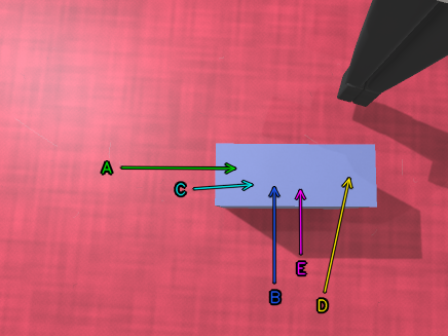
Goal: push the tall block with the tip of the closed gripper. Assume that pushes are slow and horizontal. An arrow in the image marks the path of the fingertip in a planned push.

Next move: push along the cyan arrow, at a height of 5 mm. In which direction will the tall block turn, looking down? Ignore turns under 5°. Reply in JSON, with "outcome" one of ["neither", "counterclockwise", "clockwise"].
{"outcome": "neither"}
